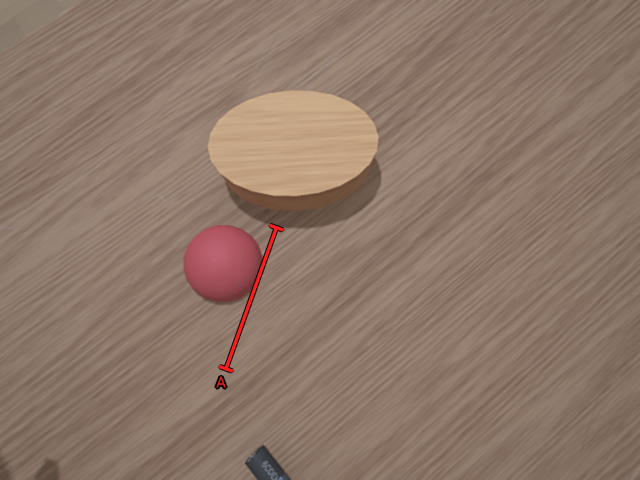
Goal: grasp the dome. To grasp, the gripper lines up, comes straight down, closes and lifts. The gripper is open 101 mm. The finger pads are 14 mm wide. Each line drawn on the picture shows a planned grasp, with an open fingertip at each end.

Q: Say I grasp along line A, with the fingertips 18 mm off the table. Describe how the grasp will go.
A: The fingers miss it, and close on air.

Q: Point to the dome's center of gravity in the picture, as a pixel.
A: [220, 261]
